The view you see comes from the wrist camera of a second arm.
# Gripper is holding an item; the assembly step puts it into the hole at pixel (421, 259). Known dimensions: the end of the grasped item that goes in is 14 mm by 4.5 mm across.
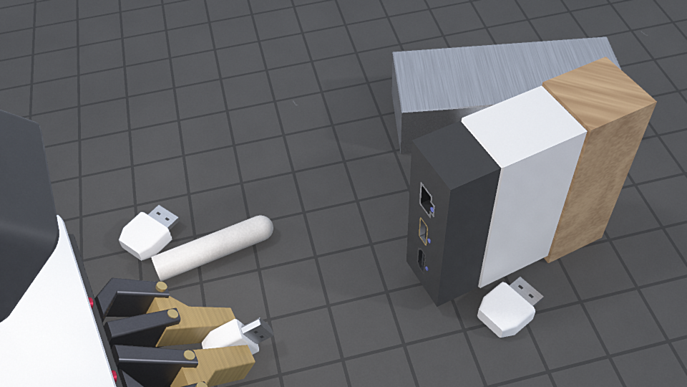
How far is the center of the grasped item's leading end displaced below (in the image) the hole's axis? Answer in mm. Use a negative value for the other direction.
-1.9

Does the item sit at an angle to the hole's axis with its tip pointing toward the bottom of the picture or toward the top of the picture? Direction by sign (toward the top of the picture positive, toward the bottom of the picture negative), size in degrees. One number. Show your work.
Tip at (266, 325)
20 mm back along its center line: (225, 346)
If it were straight, that would be at (222, 345)
The difference has a component of 2.1 px toward the bottom of the picture
At about 2.35 px/mm, that's 2.1 / 2.35 = 0.9 mm
Its tail end leans asin(0.9 / 20) = 3° that way, so its tip points toward the top of the picture
Answer: +3

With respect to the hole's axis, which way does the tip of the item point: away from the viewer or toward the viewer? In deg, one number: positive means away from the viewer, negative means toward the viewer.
-20

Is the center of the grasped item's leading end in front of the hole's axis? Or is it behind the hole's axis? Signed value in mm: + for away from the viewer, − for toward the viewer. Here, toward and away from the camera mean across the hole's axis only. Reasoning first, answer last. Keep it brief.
Tip at (266, 325), hole at (421, 259)
Gap along the axis ≈ 73.1 mm
Pushed straight in, it lands at (413, 258)
Its miss has a component of 7.0 px away from the viewer
Scale that way ≈ 0.68 px/mm
Offset = 7.0 / 0.68 = 10.3 mm
Answer: +10.3

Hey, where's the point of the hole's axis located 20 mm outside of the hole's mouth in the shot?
(381, 277)

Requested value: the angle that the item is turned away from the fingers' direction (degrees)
54

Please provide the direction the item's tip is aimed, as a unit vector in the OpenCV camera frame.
[0.88, -0.46, -0.08]

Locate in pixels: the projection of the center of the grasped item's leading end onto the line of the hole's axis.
(269, 328)

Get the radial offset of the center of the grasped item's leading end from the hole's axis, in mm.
10.6
